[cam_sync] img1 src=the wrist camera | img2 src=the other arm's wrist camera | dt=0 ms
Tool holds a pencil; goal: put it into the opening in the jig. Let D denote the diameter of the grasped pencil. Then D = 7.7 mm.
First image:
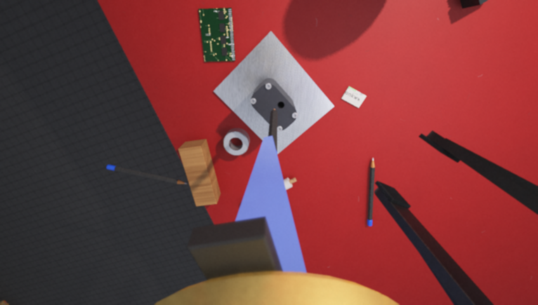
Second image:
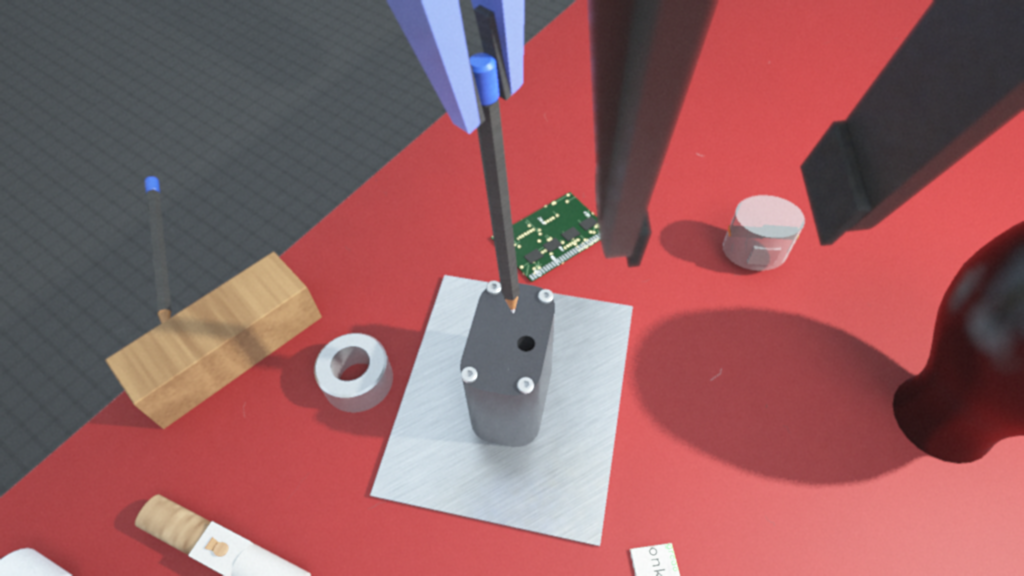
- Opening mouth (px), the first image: [280, 105]
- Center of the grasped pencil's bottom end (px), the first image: [274, 109]
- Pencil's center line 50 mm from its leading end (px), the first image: [273, 123]
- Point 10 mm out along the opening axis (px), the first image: [281, 106]
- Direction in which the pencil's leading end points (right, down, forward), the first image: [0.03, -0.42, 0.90]
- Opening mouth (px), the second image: [526, 343]
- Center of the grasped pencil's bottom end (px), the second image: [513, 312]
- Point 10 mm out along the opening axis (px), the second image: [525, 332]
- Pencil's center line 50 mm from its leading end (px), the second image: [503, 240]
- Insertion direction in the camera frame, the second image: [0.03, 0.56, 0.83]
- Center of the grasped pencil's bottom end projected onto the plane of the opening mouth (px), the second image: [514, 332]
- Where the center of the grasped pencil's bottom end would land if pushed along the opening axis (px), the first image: [274, 105]

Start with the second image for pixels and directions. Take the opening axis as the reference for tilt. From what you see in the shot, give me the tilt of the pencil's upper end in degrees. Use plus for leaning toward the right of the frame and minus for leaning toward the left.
-2°

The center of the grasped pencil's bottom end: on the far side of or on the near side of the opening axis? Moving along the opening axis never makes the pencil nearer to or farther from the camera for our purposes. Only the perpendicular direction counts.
Far side

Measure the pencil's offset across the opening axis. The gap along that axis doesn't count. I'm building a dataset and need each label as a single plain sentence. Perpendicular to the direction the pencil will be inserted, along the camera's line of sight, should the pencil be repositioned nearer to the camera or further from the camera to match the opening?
It should be repositioned nearer to the camera.

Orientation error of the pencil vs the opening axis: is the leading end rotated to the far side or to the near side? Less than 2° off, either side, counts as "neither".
neither

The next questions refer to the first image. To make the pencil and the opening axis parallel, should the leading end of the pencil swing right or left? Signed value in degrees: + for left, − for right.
1

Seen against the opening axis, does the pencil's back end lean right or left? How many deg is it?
Left, 1°
